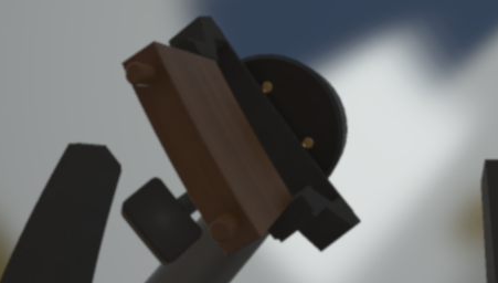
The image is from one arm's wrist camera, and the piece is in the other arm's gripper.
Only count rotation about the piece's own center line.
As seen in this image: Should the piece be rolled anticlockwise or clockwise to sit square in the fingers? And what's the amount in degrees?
anticlockwise, 7°
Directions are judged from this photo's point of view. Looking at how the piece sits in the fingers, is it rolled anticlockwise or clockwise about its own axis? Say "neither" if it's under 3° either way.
clockwise
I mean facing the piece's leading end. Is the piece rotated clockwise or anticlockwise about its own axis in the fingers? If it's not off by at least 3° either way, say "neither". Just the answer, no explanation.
clockwise
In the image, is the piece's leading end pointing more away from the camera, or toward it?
toward
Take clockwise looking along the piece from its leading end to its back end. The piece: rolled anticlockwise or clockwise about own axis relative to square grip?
clockwise
